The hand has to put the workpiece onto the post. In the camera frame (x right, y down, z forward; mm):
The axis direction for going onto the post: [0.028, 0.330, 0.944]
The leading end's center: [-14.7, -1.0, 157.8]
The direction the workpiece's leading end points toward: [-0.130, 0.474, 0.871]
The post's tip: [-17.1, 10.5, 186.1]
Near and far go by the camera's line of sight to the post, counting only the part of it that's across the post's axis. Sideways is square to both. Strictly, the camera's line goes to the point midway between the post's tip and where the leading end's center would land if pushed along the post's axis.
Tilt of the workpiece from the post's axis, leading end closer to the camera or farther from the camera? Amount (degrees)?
5° closer
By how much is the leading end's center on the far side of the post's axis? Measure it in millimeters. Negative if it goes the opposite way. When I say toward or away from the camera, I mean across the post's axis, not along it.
0.3
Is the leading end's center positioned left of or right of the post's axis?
right
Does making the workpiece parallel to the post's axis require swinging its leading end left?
no
